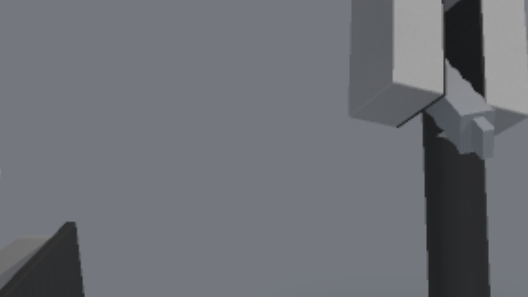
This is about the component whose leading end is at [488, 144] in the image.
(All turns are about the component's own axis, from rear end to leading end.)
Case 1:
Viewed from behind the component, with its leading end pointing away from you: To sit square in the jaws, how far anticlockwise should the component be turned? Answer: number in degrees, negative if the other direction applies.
23
